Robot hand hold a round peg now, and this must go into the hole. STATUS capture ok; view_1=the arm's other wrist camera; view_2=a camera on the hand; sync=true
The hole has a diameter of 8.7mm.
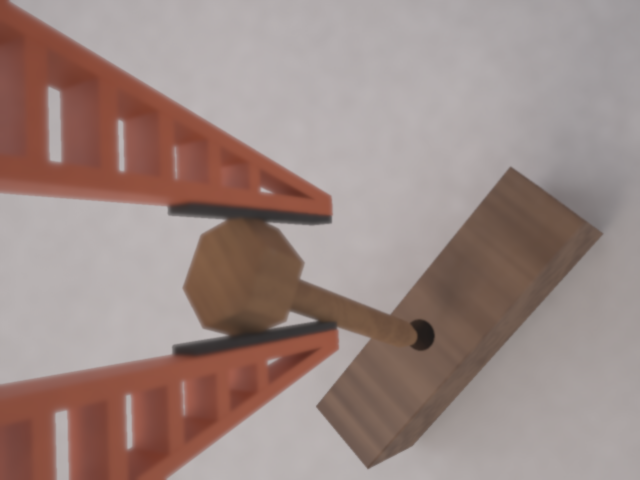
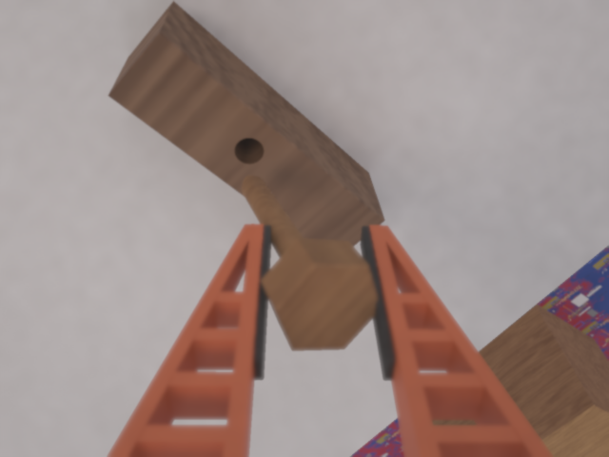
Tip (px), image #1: (409, 336)
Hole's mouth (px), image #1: (419, 335)
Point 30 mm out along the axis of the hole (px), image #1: (369, 341)
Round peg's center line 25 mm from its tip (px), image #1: (351, 315)
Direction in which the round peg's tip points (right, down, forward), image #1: [0.63, 0.31, 0.71]
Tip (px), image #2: (250, 182)
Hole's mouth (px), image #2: (249, 151)
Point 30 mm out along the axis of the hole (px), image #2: (248, 206)
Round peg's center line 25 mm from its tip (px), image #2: (274, 220)
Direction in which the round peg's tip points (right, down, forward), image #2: [-0.31, -0.44, 0.84]
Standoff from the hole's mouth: 13 mm
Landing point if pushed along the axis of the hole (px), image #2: (250, 159)
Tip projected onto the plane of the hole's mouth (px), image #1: (429, 334)
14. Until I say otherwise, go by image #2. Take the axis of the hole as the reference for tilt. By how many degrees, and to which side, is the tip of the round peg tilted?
13° to the left
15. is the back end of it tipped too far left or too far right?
right
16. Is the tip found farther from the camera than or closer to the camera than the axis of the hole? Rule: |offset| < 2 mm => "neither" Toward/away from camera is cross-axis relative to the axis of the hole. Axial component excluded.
Farther
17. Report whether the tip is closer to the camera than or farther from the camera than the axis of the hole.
Farther
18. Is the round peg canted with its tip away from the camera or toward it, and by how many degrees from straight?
Tip away from the camera, 9°
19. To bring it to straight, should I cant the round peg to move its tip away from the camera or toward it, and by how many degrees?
Tip toward the camera, 9°
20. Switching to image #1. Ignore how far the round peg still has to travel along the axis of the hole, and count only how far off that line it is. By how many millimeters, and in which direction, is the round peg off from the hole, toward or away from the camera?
3 mm toward the camera
